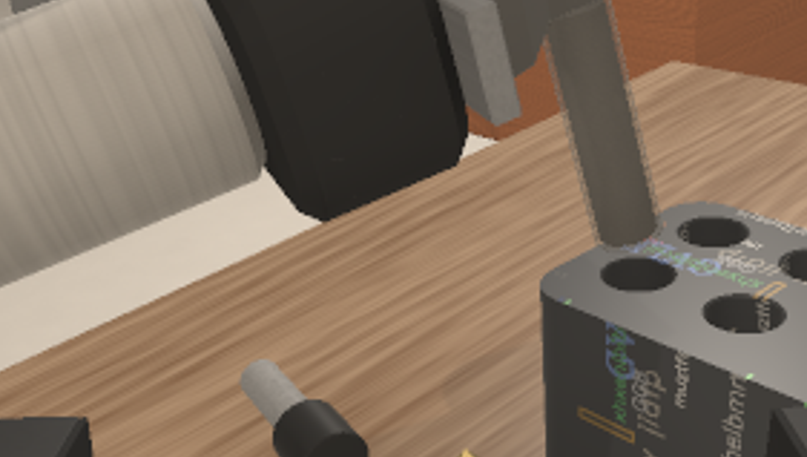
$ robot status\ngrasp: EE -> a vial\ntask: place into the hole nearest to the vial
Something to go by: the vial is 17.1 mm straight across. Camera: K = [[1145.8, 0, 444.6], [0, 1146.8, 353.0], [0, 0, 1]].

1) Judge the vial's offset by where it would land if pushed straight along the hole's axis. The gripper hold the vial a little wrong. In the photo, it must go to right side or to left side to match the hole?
Right side
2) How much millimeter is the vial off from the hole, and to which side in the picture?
2 mm to the left
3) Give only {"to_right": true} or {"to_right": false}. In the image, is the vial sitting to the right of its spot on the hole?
{"to_right": false}
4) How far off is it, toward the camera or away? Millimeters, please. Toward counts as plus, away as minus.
-4 mm
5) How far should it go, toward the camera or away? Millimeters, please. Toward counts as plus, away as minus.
+4 mm
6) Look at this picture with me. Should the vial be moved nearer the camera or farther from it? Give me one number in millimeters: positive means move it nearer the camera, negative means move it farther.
+4 mm
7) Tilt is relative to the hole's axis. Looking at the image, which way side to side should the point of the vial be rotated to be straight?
Left
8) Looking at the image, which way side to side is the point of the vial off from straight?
Right
